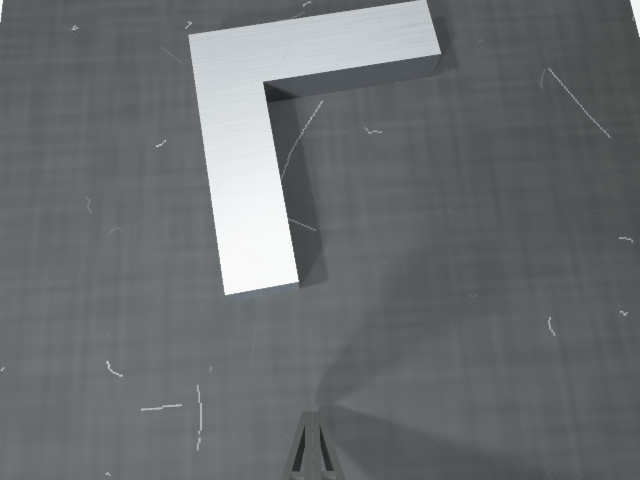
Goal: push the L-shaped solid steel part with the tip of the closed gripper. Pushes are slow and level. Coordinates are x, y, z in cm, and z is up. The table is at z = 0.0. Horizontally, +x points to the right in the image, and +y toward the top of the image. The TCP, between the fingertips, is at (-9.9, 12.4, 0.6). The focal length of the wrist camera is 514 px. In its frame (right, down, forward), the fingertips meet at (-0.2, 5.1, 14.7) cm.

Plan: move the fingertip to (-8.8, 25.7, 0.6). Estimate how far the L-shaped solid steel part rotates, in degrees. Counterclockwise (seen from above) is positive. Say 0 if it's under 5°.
18
